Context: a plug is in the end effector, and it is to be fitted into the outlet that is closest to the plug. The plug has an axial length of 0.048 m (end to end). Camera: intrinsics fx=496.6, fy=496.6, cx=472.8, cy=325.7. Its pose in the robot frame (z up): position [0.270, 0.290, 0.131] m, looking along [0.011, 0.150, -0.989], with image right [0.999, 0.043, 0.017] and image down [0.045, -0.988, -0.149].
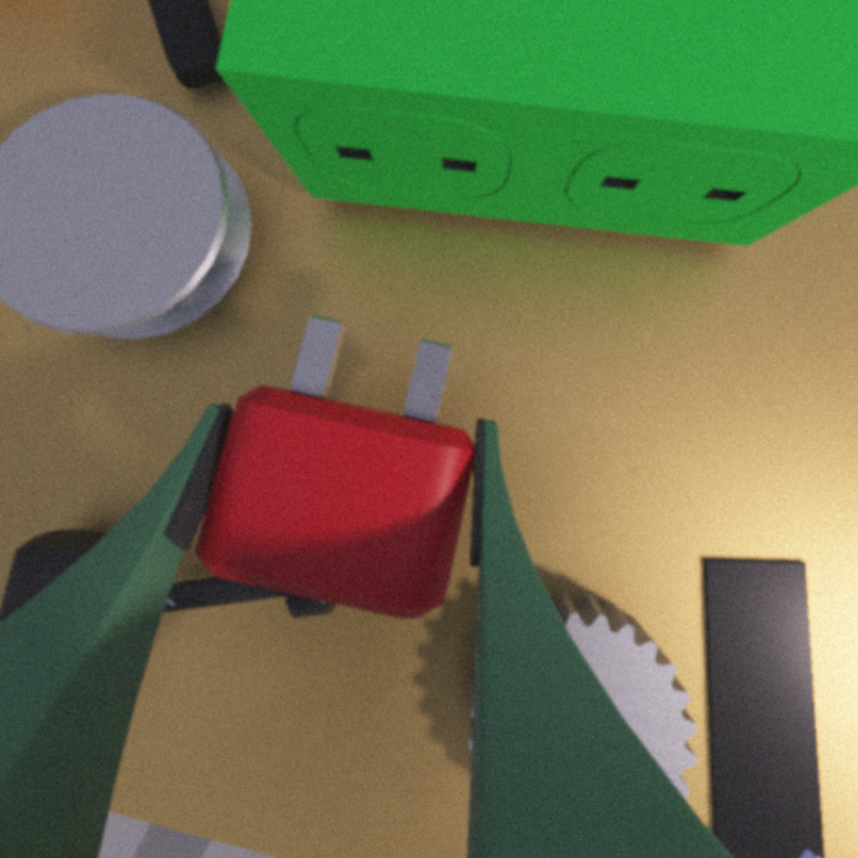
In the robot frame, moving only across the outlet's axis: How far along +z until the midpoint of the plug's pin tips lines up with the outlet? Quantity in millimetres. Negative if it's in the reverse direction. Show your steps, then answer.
Move right ≈ 0.0 mm, along [0.98, -0.07, -0.18]
Move farther from the camera ≈ 0.0 mm, along [-0.18, 0.01, -0.98]
z: 0.0 × -0.18 + 0.0 × -0.98 = 0.0 mm
Final answer: 0.0
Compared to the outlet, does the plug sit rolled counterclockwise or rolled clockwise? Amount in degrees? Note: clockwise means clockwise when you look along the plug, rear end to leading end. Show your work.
Across its leading end, its midline runs from [313, 315] to [452, 346]
Matched to the outlet, that would run from [313, 315] to [452, 346]
So it's rolled about 0°
Final answer: 0°
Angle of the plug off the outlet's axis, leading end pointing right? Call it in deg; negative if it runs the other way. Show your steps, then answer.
Leading end at [382, 331]
30 mm back along its center line: [344, 485]
If it were straight, that would be at [361, 487]
The difference has a component of 16.8 px left
At about 5.41 px/mm, that's 16.8 / 5.41 = 3.1 mm
Its rear end leans asin(3.1 / 30) = 6° that way, so its leading end points right
Final answer: 6
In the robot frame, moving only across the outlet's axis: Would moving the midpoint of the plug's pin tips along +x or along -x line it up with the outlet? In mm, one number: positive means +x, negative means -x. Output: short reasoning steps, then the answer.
Move right ≈ 0.0 mm, along [0.98, -0.07, -0.18]
Move farther from the camera ≈ 0.0 mm, along [-0.18, 0.01, -0.98]
x: 0.0 × 0.98 + 0.0 × -0.18 = 0.0 mm
Final answer: 0.0
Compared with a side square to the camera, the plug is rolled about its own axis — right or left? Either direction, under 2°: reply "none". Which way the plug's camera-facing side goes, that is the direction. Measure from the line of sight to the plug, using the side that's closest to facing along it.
Left
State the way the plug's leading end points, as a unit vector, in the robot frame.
[0.17, 0.99, 0.00]
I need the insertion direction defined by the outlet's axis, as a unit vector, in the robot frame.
[0.07, 1.00, 0.00]
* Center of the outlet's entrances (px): [406, 159]
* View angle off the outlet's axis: 64°
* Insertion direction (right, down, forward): [0.11, -0.98, 0.15]
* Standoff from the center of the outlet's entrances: 36.5 mm
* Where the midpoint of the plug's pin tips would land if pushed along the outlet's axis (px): [406, 159]
